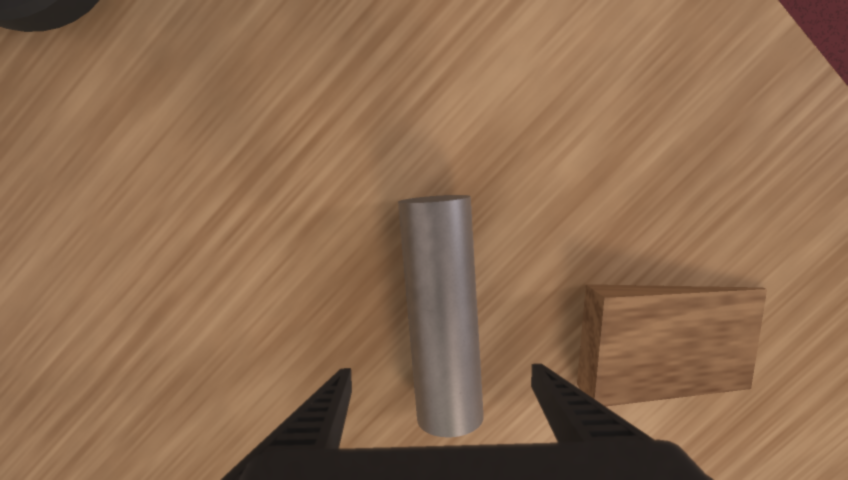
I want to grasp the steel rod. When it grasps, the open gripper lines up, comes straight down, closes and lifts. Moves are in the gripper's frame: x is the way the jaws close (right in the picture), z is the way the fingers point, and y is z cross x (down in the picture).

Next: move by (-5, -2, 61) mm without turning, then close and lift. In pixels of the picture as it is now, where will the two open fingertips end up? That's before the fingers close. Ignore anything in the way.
(356, 318) and (489, 315)

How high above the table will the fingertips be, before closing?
8 mm

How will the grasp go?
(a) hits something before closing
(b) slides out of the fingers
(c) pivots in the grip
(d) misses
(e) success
e
